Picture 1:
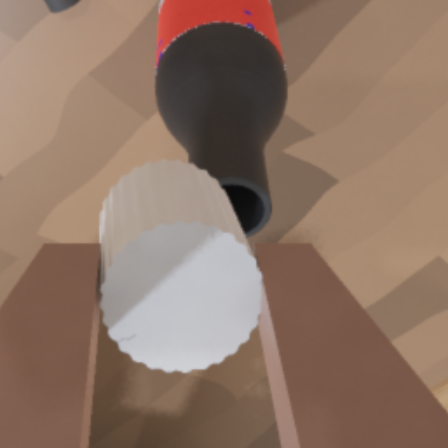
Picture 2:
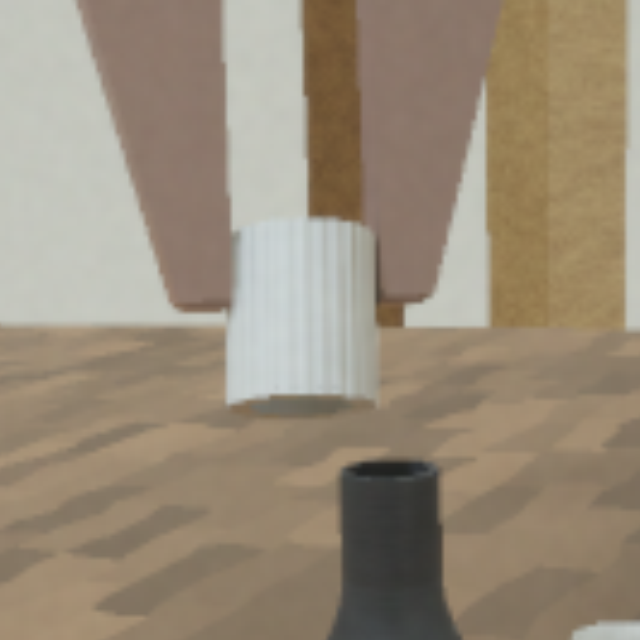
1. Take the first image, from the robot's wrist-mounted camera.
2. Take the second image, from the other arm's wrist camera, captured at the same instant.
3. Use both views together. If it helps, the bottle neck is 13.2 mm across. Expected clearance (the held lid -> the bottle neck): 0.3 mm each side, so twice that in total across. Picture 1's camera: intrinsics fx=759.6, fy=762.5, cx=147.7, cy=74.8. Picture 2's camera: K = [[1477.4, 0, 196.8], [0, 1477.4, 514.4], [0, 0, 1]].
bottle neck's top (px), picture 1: (230, 210)
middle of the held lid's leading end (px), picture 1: (166, 222)
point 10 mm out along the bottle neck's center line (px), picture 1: (234, 255)
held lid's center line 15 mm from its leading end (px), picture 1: (176, 270)
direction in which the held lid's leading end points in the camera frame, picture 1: [-0.06, -0.21, 0.98]
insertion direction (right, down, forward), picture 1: [0.04, -0.51, 0.86]
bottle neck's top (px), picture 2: (389, 468)
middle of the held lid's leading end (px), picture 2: (302, 407)
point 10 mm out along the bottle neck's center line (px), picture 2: (387, 392)
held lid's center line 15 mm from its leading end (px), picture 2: (300, 294)
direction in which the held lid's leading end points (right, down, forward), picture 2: [0.01, 1.00, -0.09]
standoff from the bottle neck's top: 8.2 mm
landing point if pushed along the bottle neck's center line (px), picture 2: (304, 468)
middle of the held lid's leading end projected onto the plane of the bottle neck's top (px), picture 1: (167, 187)

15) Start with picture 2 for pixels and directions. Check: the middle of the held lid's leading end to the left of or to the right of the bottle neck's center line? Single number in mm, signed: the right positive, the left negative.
-10.9

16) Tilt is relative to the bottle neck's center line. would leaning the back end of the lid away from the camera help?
no

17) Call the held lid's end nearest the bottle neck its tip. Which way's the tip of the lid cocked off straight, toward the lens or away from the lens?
Toward

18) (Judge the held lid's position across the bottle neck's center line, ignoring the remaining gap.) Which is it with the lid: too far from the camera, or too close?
Too far from the camera, 1.8 mm.

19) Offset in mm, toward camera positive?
-1.8 mm
